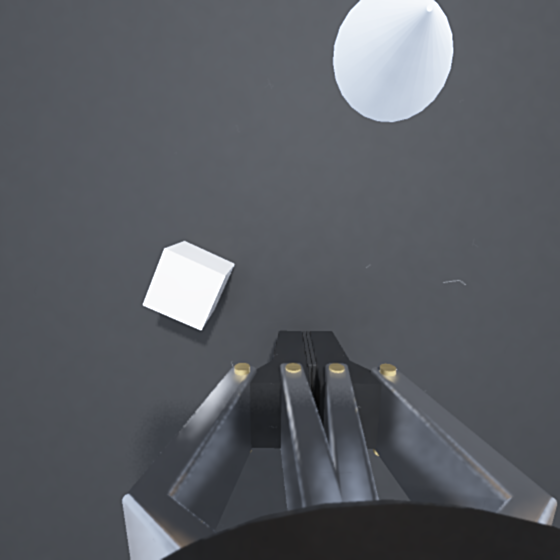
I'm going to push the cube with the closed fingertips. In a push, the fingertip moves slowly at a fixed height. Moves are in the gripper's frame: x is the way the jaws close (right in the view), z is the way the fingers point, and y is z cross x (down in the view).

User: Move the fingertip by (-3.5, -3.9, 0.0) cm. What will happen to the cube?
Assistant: It slides, and turns counterclockwise by about 25° (seen from above).
